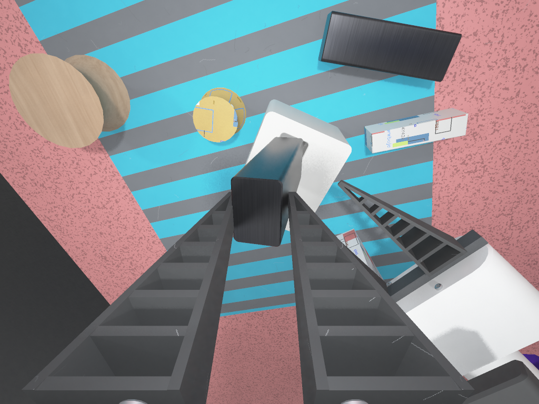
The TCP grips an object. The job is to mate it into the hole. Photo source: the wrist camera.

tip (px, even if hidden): (287, 158)
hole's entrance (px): (287, 156)
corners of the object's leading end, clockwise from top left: (274, 137), (302, 138), (300, 179), (273, 176)
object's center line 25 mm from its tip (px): (282, 168)
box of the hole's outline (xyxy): [266, 132, 309, 179]
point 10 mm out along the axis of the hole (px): (287, 161)
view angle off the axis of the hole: 21 deg
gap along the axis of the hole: 6.9 mm
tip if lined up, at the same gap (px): (287, 160)
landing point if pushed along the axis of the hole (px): (287, 155)

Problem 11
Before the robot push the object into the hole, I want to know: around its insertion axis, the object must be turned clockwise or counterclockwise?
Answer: Clockwise

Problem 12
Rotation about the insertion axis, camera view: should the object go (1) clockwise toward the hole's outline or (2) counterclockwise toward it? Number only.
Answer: 1

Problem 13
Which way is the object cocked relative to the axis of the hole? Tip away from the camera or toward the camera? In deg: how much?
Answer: 7 deg away

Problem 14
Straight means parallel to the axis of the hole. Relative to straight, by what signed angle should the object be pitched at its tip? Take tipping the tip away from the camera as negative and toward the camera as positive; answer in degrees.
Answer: +7°

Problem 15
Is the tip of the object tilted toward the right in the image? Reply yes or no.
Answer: yes

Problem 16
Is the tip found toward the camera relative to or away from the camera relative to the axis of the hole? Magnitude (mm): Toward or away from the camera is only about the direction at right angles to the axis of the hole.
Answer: 1.1 mm toward
